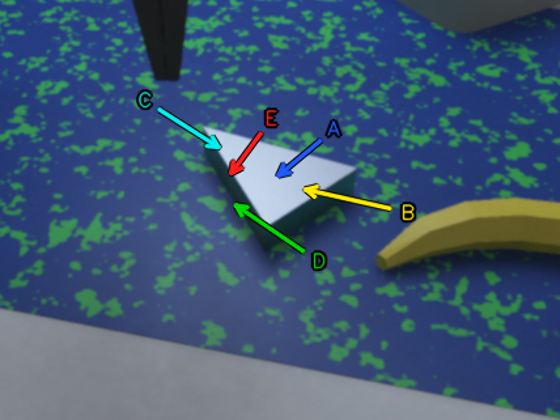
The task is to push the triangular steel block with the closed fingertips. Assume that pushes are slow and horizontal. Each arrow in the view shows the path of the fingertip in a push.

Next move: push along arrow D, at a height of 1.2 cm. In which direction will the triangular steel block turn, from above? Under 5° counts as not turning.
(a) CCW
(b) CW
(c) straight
b
